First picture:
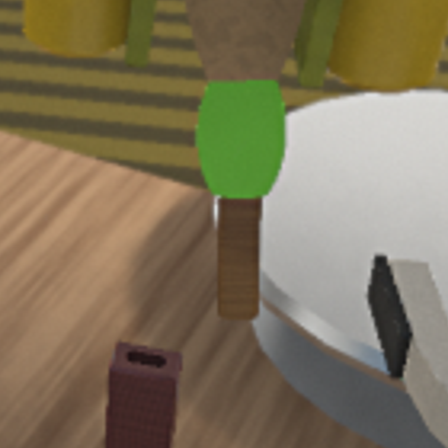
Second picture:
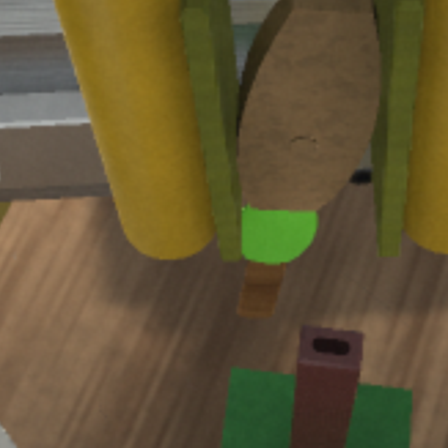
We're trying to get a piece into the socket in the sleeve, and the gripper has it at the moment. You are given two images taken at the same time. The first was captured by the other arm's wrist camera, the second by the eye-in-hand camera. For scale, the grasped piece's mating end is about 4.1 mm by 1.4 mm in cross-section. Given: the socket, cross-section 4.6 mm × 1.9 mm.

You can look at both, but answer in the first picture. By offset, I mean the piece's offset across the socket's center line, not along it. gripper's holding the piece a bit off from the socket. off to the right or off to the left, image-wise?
to the right

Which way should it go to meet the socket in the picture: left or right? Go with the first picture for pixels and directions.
Left

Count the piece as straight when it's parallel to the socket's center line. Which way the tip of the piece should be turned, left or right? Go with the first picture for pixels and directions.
It should be turned to the left.

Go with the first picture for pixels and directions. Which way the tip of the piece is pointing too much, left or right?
It points too much to the right.

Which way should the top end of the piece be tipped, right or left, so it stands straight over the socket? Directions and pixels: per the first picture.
It should be tipped right.
